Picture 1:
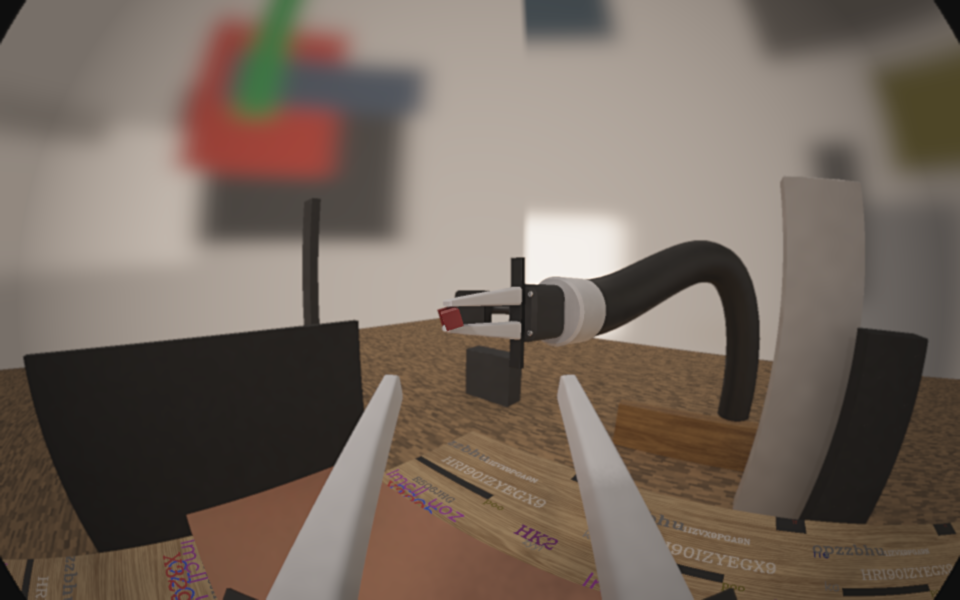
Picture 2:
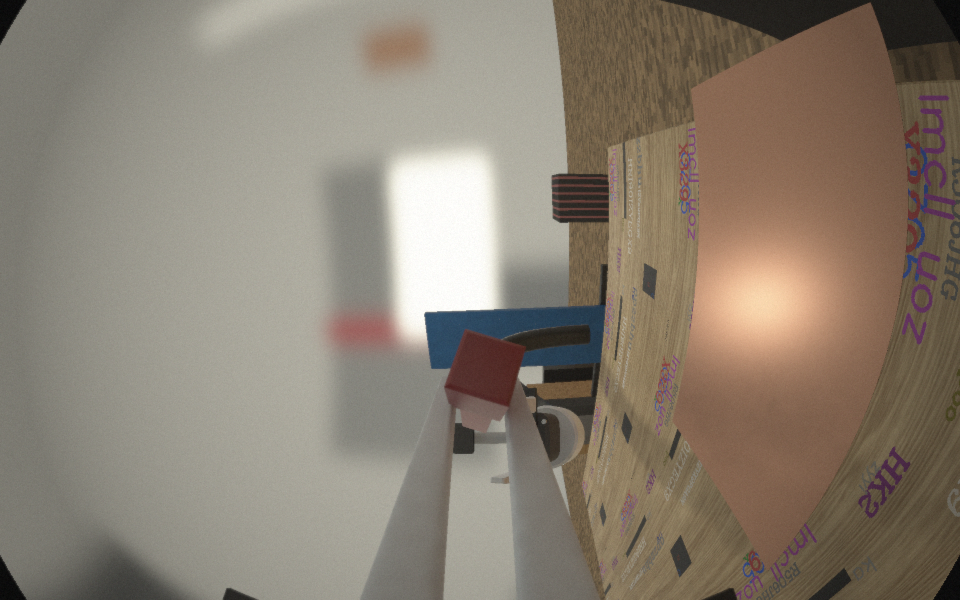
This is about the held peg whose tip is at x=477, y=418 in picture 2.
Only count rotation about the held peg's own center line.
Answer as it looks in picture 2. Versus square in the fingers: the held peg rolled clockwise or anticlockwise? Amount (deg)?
17° clockwise
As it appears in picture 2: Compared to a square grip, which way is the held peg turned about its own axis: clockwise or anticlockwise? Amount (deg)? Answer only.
17° clockwise
